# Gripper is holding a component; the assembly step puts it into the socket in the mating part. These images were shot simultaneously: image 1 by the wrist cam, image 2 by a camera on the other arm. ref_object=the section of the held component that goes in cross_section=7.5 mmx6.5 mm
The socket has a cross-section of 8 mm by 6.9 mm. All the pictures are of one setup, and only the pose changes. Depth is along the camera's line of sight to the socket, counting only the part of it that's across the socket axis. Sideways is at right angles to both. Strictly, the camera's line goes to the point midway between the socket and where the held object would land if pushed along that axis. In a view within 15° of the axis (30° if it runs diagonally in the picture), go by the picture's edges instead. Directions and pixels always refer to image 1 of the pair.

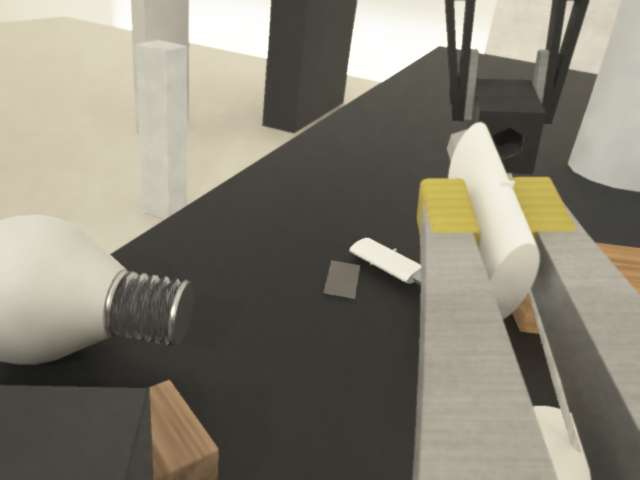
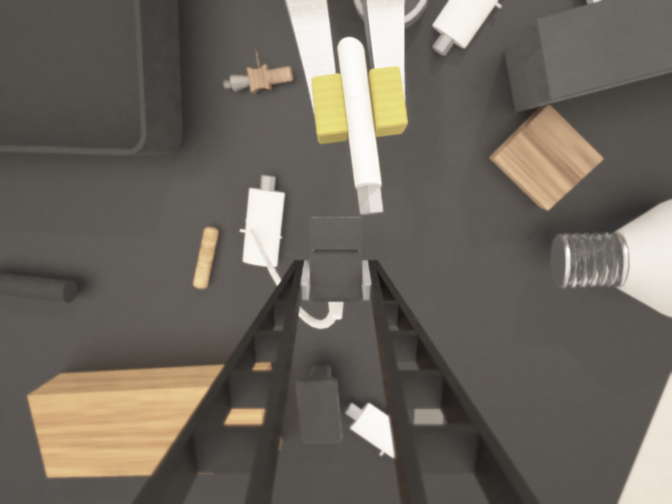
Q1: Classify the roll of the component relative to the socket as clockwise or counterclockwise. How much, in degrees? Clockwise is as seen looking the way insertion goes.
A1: 8.9° clockwise
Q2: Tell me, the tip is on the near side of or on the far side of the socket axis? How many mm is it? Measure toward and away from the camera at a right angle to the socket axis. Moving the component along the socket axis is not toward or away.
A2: 3.5 mm to the near side
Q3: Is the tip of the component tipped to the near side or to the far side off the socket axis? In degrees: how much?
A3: 7.2° to the near side
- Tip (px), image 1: (462, 142)

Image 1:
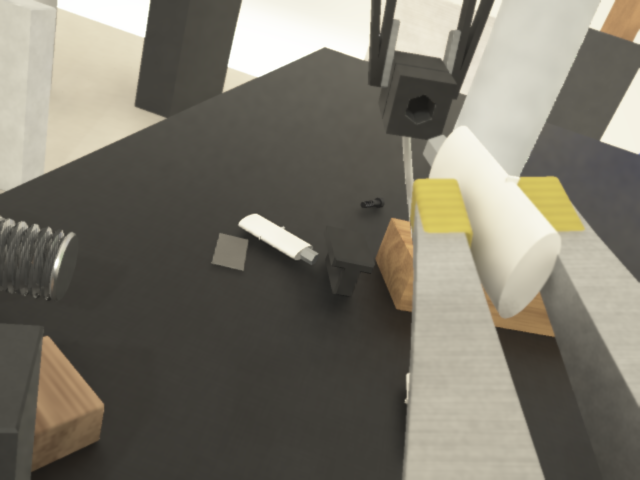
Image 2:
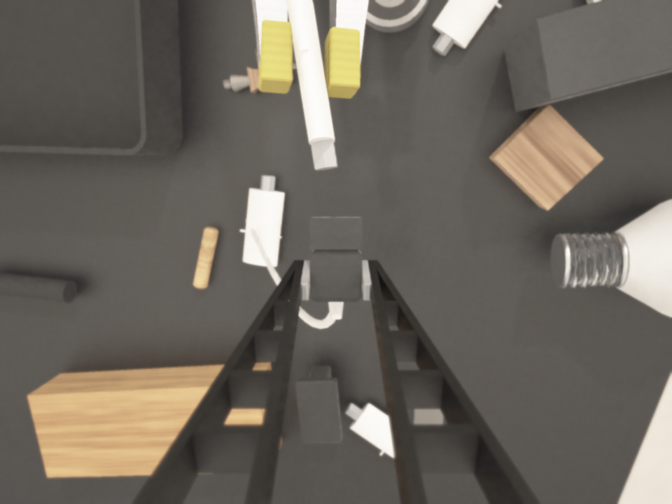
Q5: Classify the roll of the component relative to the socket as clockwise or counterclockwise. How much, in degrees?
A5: 4.5° clockwise
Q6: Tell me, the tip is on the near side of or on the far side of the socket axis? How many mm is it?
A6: 4.6 mm to the far side
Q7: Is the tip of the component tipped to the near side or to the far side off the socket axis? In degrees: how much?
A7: 6.0° to the near side
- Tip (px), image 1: (437, 148)

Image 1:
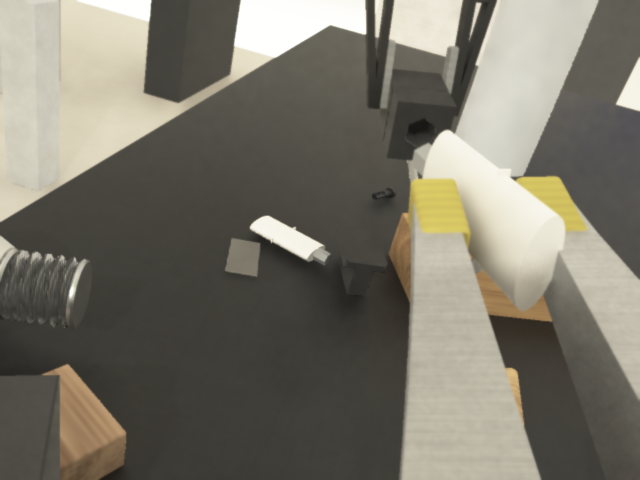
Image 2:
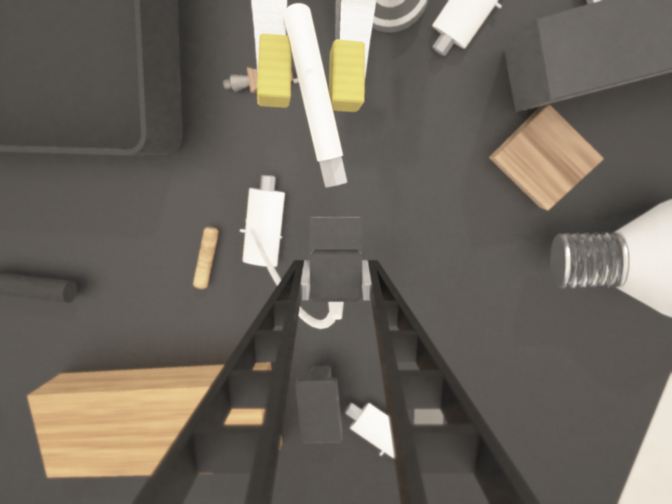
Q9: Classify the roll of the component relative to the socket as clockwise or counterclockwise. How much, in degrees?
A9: 0.6° clockwise
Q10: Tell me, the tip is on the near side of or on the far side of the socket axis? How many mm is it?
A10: 1.3 mm to the far side
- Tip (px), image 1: (424, 157)

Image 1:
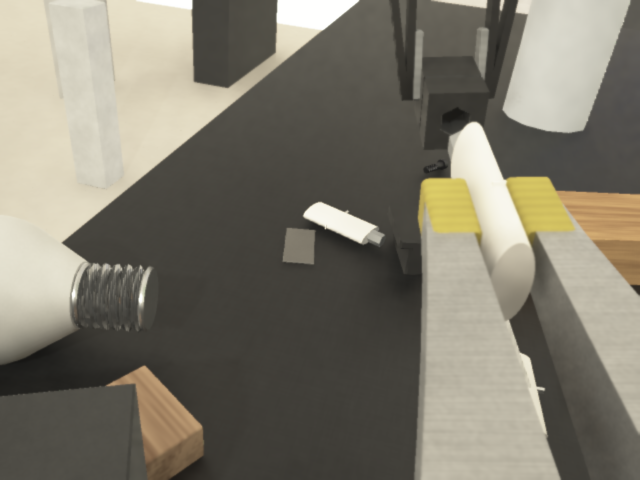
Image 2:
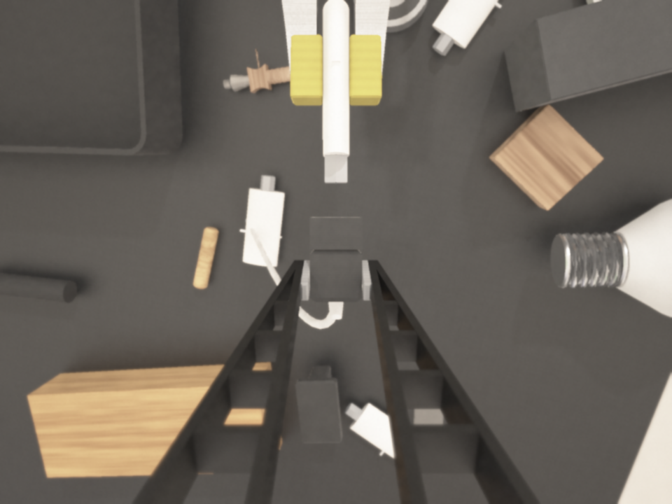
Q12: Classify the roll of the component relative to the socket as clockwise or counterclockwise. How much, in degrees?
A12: 0.0°
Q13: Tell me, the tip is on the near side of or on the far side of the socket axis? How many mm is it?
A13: 0.0 mm
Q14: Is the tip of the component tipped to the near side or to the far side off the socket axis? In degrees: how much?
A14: 0.0°
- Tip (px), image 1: (462, 142)
